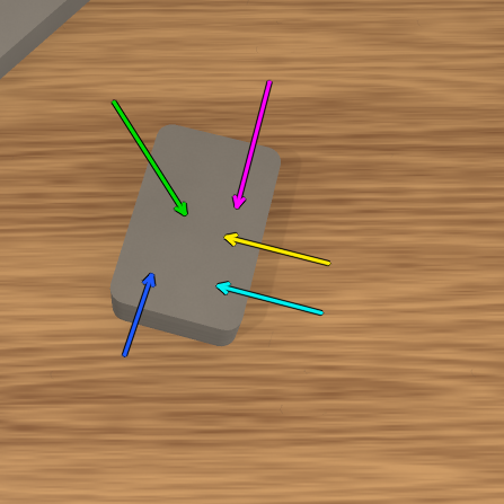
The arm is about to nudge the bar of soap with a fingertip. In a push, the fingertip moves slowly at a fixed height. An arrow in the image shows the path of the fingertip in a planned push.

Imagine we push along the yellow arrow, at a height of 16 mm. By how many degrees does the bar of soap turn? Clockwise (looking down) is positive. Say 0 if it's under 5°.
0
